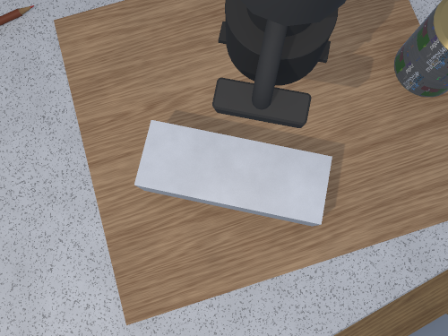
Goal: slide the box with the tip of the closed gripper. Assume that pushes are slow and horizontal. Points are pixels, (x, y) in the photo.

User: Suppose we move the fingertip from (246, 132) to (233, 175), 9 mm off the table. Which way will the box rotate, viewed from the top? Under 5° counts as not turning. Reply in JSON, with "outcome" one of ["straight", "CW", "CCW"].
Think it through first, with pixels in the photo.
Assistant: In the photo, it goes mostly down.
The center of mass is at (233, 174).
The push's line passes through the center of mass.
Pushing down, through the center of mass, slides it with almost no turn.
Answer: {"outcome": "straight"}
